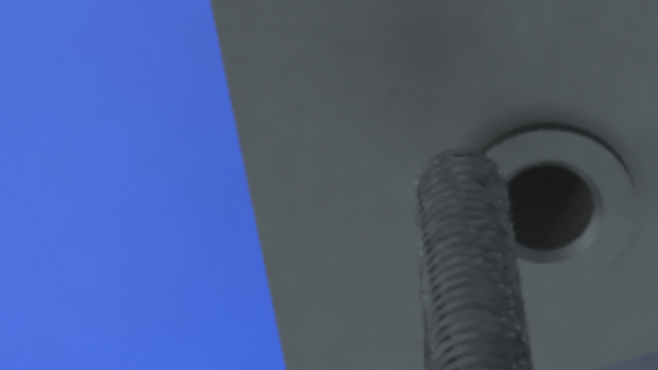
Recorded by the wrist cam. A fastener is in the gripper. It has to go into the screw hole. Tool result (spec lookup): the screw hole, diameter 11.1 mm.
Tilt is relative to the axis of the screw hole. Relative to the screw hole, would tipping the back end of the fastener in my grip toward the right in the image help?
No
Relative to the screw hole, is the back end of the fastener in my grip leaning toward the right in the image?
Yes
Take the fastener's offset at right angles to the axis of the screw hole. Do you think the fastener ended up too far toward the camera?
Yes
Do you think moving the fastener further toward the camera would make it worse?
Yes
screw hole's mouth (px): [546, 213]
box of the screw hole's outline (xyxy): [497, 169, 594, 255]
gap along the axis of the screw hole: 8.3 mm
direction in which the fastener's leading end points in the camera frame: [-0.06, -0.64, 0.77]
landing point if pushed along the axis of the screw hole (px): [459, 152]
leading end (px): [460, 188]
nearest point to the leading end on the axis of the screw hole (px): [550, 250]
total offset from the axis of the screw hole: 12.4 mm
